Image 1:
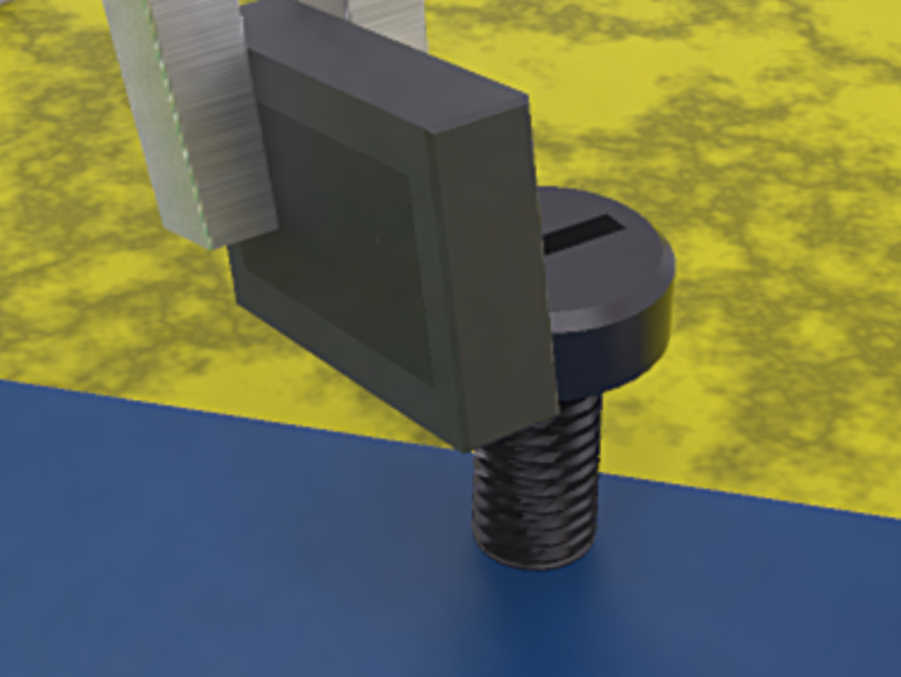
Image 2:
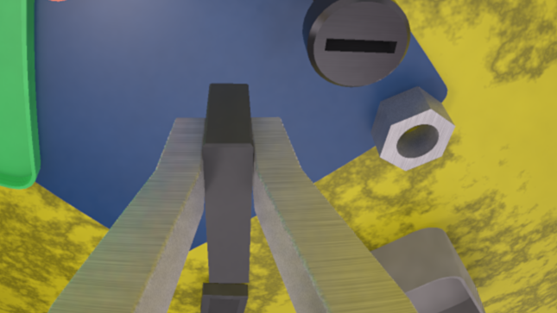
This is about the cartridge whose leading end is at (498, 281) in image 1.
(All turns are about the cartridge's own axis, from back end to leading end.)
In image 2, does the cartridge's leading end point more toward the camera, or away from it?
Away
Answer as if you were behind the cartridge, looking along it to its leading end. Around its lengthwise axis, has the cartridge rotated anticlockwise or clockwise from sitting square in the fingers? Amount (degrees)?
1° clockwise
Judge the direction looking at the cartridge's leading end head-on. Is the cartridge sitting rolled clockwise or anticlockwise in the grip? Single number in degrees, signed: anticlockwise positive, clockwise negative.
1
